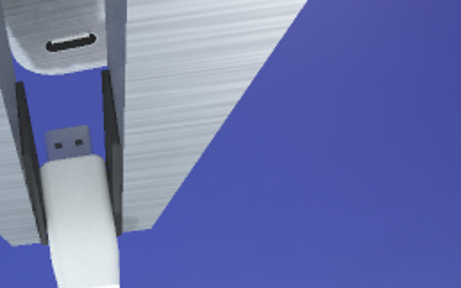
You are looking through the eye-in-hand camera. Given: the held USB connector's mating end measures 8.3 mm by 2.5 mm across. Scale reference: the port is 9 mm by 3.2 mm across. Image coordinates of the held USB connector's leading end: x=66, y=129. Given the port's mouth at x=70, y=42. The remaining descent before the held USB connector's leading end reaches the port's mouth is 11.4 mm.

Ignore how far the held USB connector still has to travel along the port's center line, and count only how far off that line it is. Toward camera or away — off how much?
9 mm away from the camera.
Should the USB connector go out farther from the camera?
No
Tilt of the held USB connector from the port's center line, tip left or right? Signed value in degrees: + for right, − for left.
-1
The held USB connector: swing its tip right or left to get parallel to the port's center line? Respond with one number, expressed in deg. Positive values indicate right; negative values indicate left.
1
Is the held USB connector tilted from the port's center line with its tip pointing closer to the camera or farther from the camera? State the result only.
closer
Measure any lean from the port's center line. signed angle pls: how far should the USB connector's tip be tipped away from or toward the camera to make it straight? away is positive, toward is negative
+8°
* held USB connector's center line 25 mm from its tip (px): x=85, y=263
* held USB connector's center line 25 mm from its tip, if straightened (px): x=81, y=255
